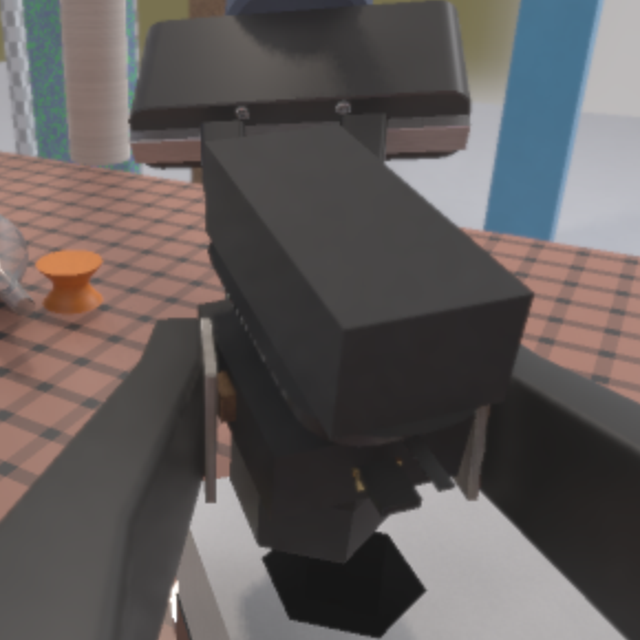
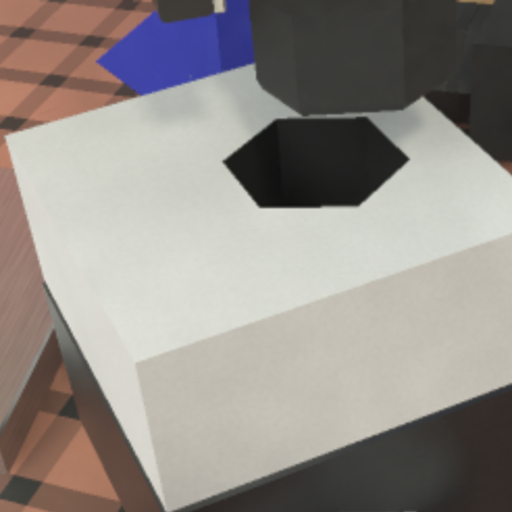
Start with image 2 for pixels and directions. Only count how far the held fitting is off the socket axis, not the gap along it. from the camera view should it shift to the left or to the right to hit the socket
to the left
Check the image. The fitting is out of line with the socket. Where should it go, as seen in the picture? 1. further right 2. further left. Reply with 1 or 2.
2
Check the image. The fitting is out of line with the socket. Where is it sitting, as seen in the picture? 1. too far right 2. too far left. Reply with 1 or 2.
1
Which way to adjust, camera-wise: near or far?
Far.
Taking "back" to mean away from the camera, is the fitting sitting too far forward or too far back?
too far forward
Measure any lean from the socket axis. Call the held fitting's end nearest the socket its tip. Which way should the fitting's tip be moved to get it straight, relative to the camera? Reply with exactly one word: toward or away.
away
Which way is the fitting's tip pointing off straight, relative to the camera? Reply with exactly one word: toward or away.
toward
